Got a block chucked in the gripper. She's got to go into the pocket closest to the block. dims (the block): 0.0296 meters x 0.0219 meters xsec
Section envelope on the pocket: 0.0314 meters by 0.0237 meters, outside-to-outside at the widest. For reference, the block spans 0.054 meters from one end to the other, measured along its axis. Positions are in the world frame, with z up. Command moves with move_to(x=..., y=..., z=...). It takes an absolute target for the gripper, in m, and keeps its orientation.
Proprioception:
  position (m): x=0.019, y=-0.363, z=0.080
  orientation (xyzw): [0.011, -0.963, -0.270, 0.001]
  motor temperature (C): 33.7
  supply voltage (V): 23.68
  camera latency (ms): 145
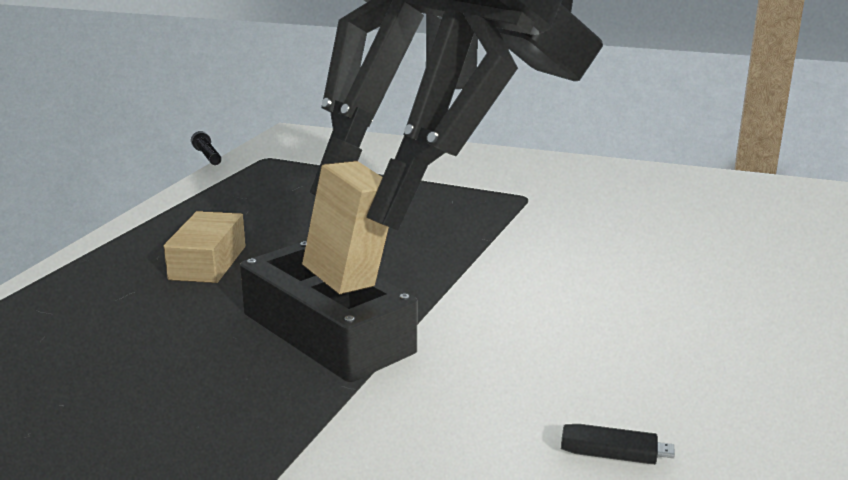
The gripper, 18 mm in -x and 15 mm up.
move_to(x=0.001, y=-0.363, z=0.095)
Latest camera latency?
145 ms
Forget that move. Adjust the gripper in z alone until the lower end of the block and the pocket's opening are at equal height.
move_to(x=0.019, y=-0.363, z=0.070)
